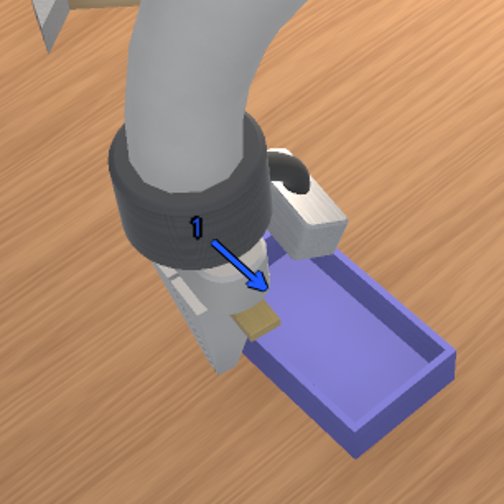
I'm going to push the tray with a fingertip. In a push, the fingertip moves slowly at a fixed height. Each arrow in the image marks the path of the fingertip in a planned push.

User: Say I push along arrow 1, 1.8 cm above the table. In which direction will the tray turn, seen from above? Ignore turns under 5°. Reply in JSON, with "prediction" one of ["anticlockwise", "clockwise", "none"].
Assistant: {"prediction": "none"}
